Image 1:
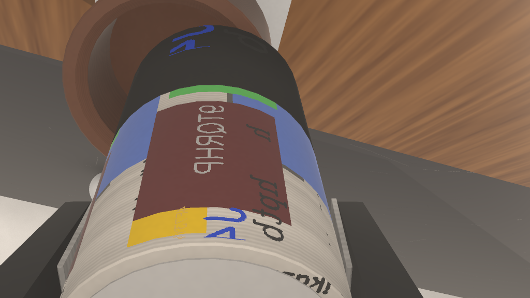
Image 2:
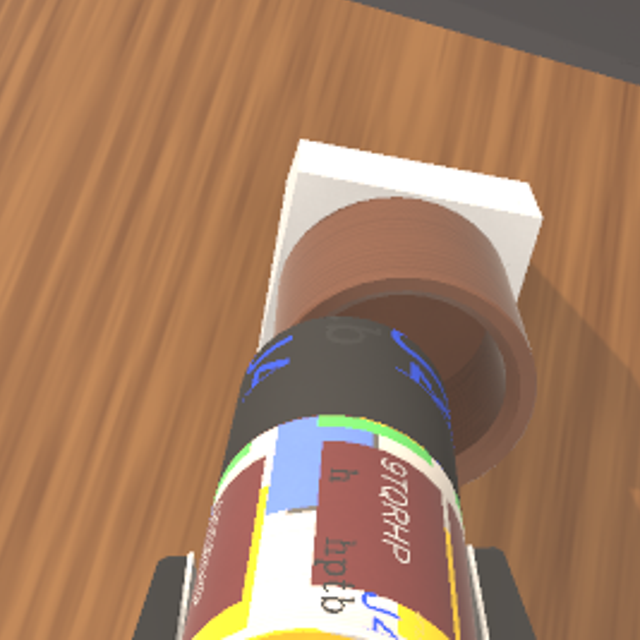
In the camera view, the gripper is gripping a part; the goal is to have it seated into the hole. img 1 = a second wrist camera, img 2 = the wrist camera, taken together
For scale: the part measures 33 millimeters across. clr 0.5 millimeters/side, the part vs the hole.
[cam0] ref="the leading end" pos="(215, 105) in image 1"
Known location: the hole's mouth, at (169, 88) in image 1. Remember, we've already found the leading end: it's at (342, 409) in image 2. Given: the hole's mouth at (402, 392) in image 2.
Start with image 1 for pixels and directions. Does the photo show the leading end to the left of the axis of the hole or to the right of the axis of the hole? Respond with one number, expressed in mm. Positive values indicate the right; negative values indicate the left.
9.7
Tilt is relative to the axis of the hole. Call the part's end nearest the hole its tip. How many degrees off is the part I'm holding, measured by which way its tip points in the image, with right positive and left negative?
-4°
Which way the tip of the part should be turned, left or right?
It should be turned to the right.
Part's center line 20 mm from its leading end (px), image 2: (338, 494)
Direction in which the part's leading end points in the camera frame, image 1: [-0.05, -0.52, 0.85]
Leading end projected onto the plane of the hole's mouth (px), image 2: (342, 386)
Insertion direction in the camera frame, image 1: [-0.01, -0.45, 0.89]
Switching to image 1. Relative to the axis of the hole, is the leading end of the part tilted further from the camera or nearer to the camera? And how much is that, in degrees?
4° nearer
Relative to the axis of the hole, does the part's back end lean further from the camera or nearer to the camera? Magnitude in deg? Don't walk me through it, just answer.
4° further
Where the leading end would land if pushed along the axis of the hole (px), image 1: (217, 95)
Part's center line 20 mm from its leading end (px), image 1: (213, 159)
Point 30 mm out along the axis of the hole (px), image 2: (418, 533)
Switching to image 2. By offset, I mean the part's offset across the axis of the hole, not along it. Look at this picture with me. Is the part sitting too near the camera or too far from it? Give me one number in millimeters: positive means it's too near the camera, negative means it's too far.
+1.6 mm
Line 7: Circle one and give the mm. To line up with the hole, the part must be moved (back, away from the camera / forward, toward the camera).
Back, away from the camera, 1.6 mm
